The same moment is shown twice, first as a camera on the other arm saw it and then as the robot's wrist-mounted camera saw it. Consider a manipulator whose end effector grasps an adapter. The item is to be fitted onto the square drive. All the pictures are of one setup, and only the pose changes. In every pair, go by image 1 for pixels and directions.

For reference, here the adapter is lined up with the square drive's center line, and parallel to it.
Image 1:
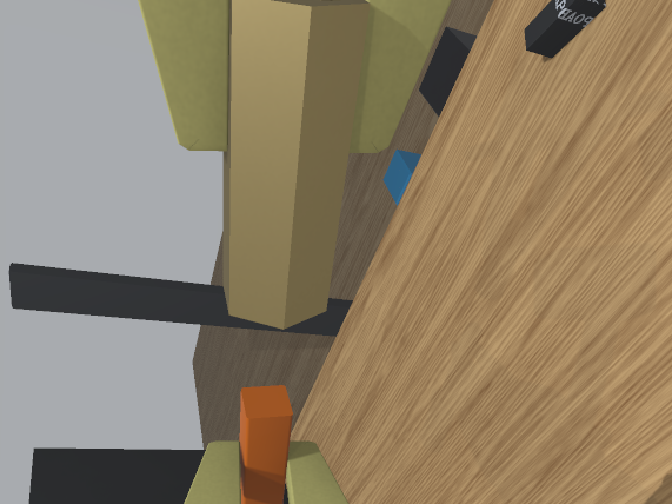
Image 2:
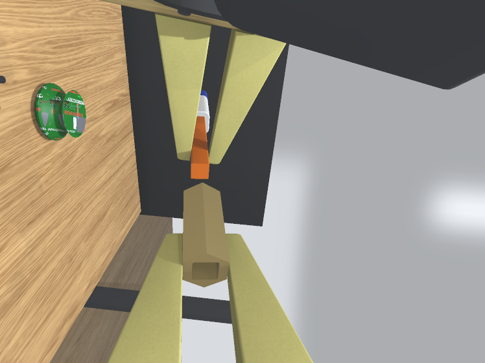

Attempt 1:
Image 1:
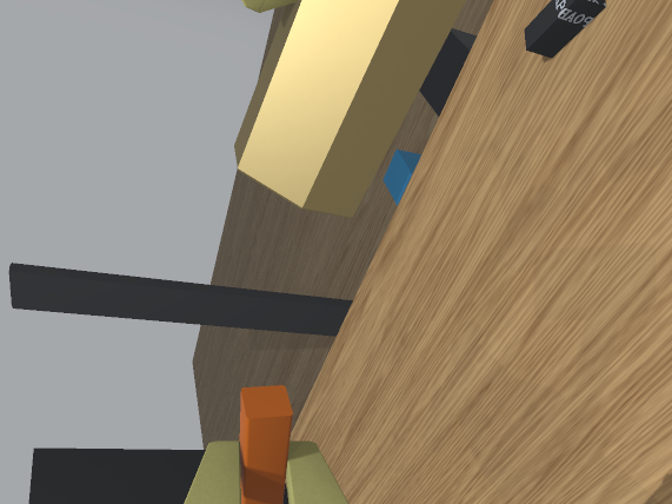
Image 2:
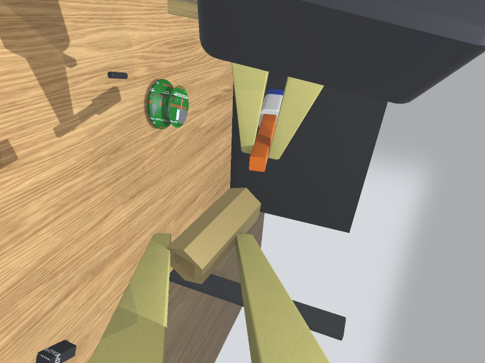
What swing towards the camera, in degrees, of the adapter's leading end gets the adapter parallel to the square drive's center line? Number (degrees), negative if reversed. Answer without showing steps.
-6

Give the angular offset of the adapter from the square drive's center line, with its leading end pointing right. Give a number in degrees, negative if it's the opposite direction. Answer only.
-20

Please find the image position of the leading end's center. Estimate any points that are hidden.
(291, 183)

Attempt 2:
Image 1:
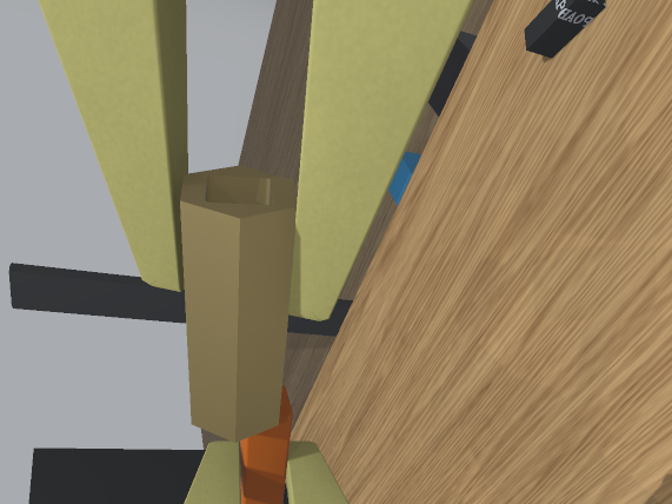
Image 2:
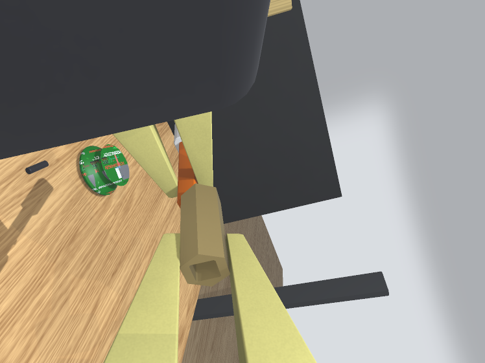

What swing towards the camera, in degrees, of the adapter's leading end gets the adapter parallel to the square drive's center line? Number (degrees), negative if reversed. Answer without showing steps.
0

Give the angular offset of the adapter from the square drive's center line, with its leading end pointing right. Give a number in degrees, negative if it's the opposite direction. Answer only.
0

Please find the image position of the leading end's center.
(235, 408)

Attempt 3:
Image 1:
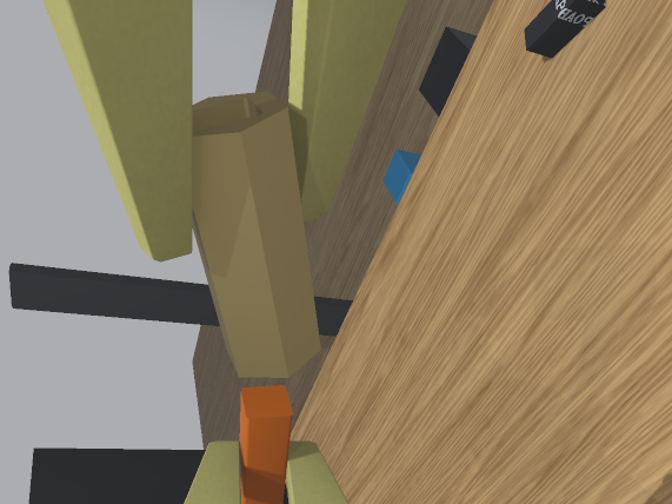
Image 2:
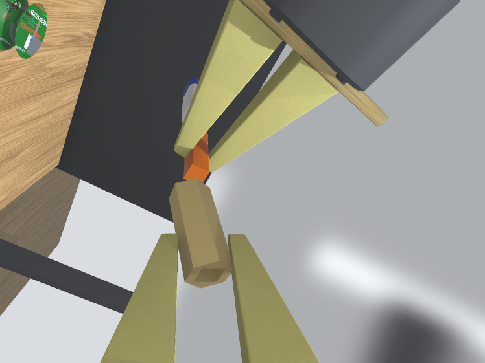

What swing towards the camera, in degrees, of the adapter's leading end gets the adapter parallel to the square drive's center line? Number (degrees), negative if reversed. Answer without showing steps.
2

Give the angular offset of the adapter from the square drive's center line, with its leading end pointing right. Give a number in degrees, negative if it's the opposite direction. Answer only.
13

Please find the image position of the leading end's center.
(273, 350)

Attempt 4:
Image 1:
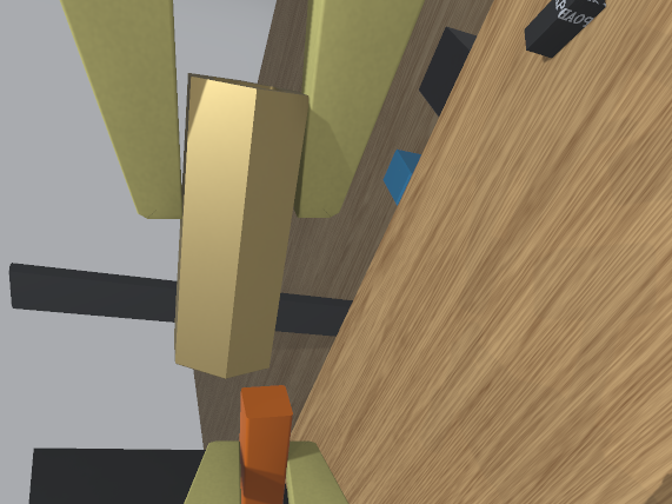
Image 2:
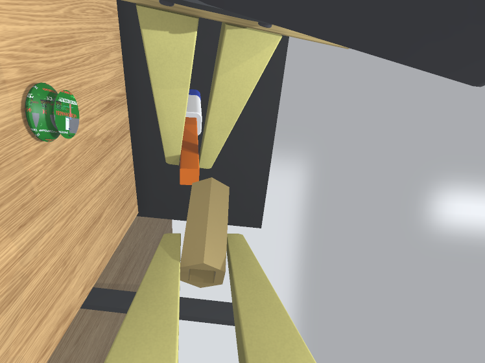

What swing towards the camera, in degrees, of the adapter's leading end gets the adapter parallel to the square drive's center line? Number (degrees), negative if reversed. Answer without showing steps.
-11

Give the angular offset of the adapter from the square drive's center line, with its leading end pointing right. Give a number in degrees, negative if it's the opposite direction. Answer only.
-5

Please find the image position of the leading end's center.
(220, 354)
